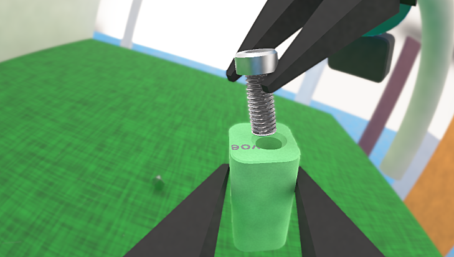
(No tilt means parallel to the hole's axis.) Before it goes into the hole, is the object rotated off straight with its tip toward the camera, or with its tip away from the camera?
It's rotated with its tip toward the camera.
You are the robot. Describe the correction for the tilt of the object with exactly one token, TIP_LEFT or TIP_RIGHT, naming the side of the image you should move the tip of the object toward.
TIP_LEFT
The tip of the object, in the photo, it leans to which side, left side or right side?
right
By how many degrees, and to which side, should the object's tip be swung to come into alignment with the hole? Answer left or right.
8 degrees, left
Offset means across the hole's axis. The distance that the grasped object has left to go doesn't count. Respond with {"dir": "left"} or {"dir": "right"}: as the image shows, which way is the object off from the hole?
{"dir": "left"}
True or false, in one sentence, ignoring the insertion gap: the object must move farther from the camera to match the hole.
True, it must move farther from the camera.
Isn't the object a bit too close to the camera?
Yes
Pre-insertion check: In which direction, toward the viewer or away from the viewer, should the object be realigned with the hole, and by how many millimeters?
Away from the viewer, 3.7 mm
